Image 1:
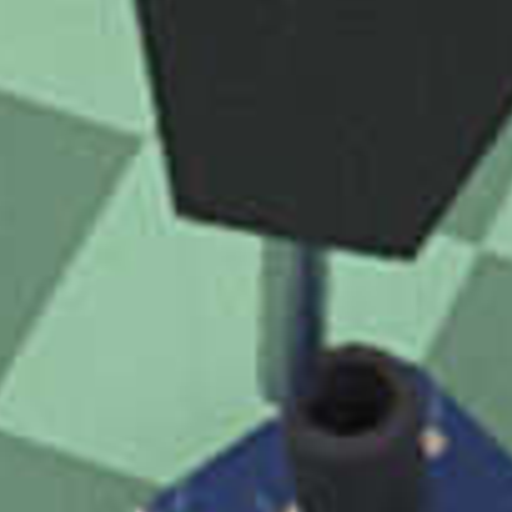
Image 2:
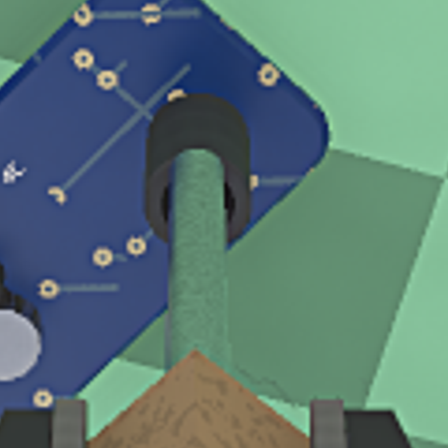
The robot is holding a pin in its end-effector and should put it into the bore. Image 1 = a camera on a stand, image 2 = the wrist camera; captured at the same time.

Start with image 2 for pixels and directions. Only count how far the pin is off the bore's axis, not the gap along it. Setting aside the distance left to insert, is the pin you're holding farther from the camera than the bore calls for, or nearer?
Nearer
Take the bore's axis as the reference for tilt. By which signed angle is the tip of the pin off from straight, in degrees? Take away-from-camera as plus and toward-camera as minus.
-6.6°
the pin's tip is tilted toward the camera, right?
yes
